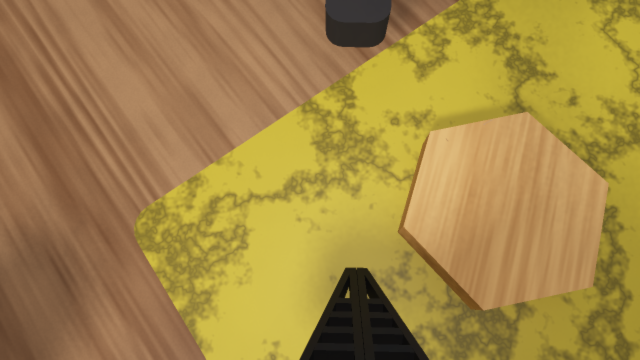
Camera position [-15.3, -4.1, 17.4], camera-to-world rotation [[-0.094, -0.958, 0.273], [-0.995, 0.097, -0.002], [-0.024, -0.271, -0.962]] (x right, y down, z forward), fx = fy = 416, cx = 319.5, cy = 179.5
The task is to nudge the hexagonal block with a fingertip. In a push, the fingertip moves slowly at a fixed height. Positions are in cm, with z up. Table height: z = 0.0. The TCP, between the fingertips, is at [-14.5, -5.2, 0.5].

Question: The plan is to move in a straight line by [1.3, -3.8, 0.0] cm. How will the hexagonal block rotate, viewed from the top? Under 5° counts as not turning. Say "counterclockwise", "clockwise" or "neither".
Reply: neither
